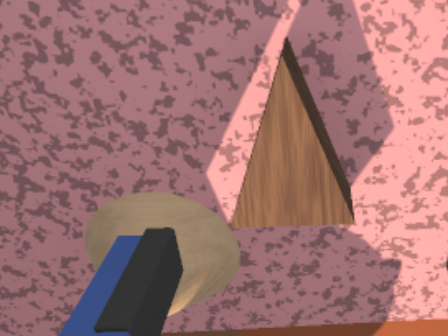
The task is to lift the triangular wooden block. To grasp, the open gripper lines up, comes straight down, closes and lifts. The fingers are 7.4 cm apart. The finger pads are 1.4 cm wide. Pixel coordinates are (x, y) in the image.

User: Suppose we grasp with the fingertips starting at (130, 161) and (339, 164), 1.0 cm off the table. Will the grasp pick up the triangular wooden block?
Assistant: No.
